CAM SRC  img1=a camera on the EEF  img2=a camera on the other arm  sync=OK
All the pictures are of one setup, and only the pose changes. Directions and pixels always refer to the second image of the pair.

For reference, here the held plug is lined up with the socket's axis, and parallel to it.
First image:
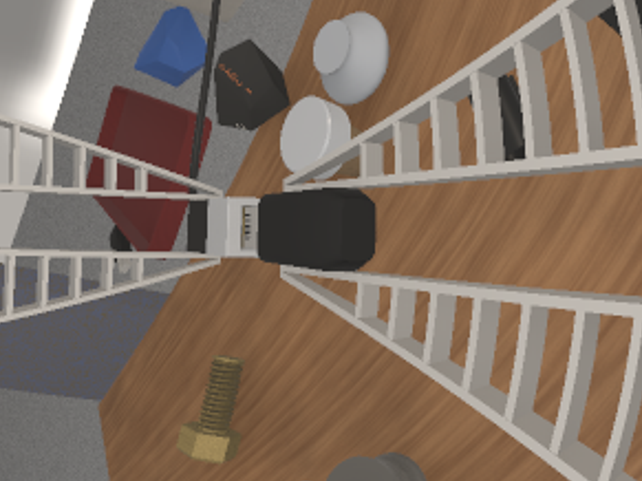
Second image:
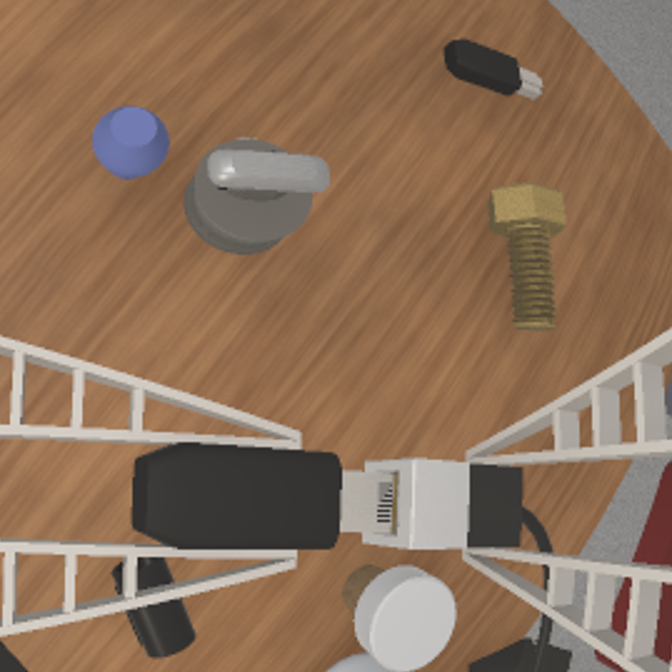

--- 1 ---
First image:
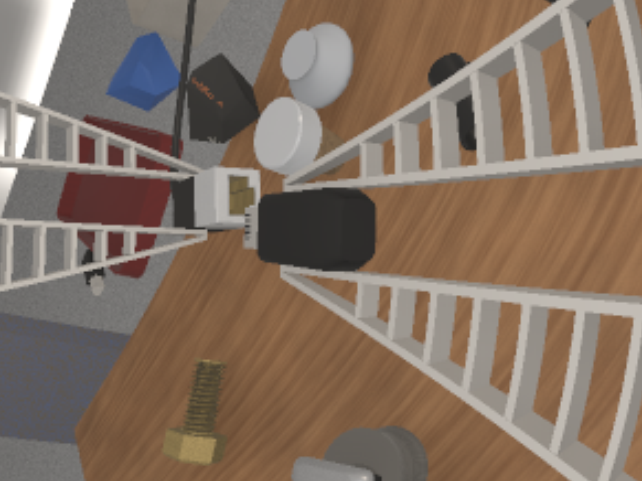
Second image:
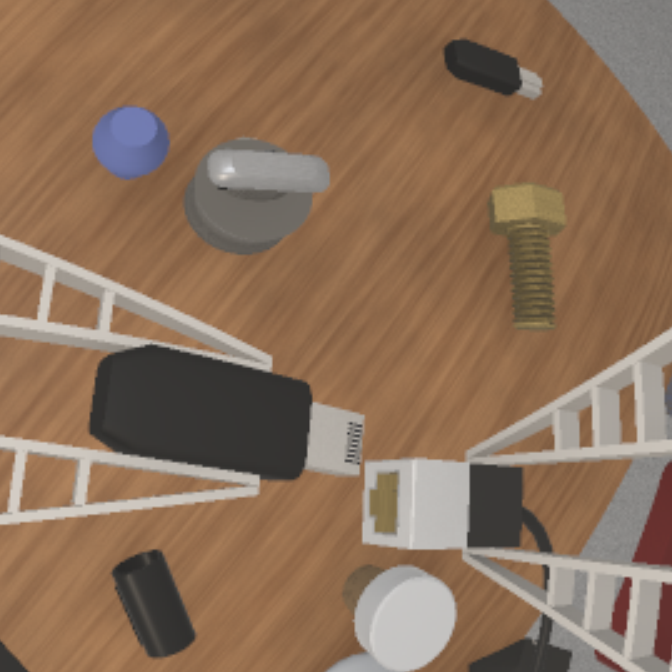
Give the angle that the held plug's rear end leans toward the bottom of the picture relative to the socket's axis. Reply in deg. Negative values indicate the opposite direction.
-5.7

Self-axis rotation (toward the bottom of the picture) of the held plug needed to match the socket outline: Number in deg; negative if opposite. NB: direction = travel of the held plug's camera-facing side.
0.0
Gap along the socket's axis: 9.4 mm
